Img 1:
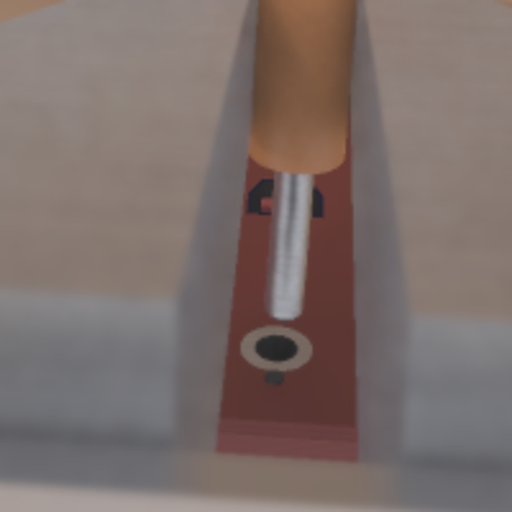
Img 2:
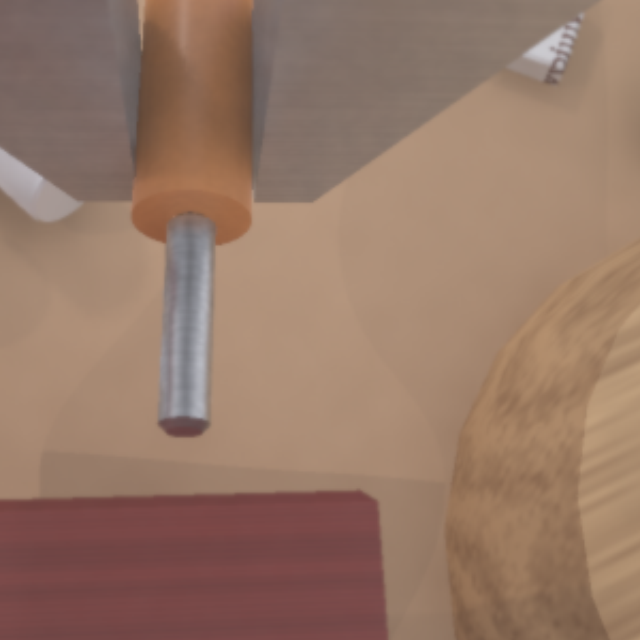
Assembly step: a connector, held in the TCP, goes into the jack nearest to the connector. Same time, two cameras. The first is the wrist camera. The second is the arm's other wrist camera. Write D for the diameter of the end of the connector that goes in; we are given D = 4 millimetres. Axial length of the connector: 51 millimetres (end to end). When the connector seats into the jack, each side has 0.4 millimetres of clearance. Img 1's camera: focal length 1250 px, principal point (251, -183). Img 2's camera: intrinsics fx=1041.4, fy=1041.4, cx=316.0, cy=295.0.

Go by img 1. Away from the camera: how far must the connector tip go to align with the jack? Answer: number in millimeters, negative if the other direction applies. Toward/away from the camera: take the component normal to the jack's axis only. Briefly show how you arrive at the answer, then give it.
Img 1: tip at (283, 313), jack at (276, 348)
Img 2: tip at (184, 432), jack at (176, 528)
Let g be the gap along the axis, d the offset away from img 1's camera, and s the offset to the right in img 1
s ≈ 0.6 mm
In img 1 it looks 3.4 mm out along the axis: 0.82 g + 0.57 d = 3.4
In img 2 it looks 7.0 mm out along the axis: 0.98 g - 0.19 d = 7.0
Solving: g = 6.5 mm, d = -3.4 mm
Final answer: 3.4
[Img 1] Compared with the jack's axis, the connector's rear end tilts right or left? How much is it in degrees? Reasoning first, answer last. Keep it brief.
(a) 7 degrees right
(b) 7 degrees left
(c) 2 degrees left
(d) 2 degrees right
Tip at (283, 313)
30 mm back along its center line: (305, 39)
If it were straight, that would be at (294, 41)
The difference has a component of 10.4 px right
At about 10.11 px/mm, that's 10.4 / 10.11 = 1.0 mm
Its rear end leans asin(1.0 / 30) = 2° that way, so its tip points left
Final answer: d
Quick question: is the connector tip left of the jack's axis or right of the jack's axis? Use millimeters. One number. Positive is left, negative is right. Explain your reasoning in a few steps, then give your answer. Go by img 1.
Tip at (283, 313), jack at (276, 348)
Gap along the axis ≈ 6.5 mm
Pushed straight in, it lands at (280, 368)
Its miss has a component of 5.3 px right
Scale that way ≈ 9.43 px/mm
Offset = 5.3 / 9.43 = 0.6 mm
Final answer: -0.6
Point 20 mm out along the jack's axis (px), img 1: (283, 177)
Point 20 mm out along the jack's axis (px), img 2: (177, 284)
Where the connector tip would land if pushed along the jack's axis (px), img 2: (183, 519)
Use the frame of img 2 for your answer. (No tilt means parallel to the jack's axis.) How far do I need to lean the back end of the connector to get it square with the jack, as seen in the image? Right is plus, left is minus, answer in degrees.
-2°
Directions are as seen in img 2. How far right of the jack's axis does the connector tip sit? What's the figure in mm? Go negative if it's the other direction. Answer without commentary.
0.5
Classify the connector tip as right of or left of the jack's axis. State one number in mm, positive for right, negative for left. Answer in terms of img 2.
0.5
